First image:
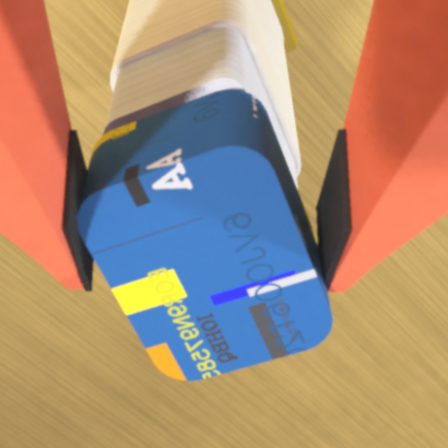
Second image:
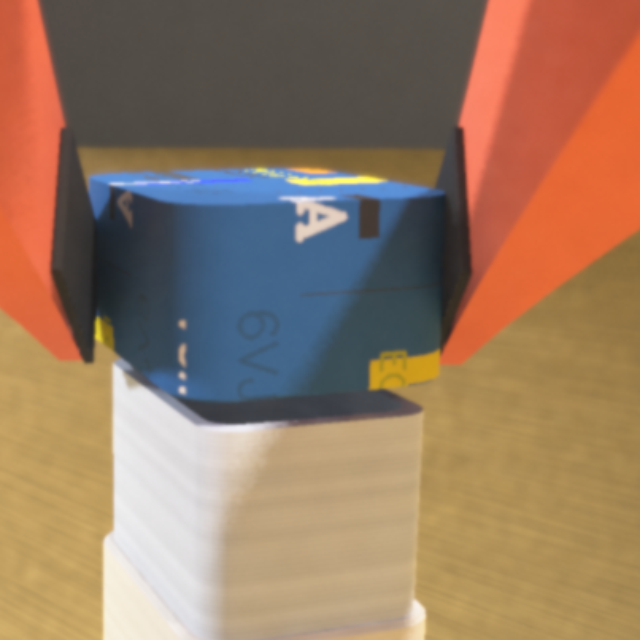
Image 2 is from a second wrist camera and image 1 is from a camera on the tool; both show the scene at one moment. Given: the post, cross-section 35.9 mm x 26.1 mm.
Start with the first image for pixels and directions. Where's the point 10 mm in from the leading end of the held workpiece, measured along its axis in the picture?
[208, 240]

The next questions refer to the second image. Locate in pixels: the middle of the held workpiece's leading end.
[252, 352]

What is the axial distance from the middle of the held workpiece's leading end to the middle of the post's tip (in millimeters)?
3.0

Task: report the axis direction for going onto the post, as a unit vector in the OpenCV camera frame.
[-0.01, 0.98, 0.20]

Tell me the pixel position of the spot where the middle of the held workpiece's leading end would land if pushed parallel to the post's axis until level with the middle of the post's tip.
[252, 377]

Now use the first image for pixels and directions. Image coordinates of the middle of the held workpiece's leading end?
[208, 208]

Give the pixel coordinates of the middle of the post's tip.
[205, 185]

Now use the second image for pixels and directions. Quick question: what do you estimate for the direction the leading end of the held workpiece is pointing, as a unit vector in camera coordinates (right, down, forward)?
[0.01, 0.98, 0.20]

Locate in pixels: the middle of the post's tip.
[257, 383]

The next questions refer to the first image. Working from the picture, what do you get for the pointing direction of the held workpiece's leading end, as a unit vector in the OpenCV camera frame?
[0.06, -0.59, 0.81]

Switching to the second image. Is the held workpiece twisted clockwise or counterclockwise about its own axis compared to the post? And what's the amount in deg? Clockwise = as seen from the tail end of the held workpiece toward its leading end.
1° clockwise

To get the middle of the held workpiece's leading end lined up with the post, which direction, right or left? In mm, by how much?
0.6 mm right

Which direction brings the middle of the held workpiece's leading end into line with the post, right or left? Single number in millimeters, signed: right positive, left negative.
0.6

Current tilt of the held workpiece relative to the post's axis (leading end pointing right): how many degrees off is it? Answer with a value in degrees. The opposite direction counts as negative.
1

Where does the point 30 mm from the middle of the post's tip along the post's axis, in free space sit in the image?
[263, 120]

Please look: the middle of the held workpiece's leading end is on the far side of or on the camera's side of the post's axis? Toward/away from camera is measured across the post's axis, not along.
Far side

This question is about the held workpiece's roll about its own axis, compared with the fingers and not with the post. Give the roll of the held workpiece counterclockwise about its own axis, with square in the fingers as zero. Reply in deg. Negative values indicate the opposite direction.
22

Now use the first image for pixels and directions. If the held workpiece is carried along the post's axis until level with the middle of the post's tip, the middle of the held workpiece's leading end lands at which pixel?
[209, 200]

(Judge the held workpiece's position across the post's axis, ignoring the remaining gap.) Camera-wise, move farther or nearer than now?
Nearer

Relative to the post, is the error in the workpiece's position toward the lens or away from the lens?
Away from the lens

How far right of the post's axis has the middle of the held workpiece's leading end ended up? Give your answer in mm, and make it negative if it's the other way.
0.7

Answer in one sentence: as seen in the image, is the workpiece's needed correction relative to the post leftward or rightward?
Its needed correction is leftward.
